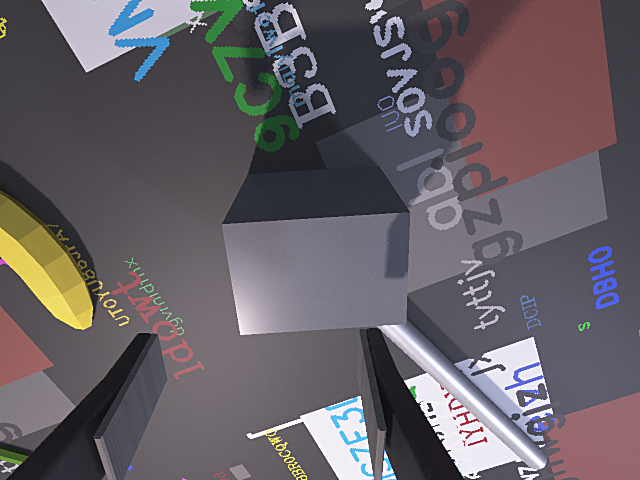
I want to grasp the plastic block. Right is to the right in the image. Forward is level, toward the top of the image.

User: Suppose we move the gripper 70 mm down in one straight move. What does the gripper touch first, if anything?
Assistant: The plastic block
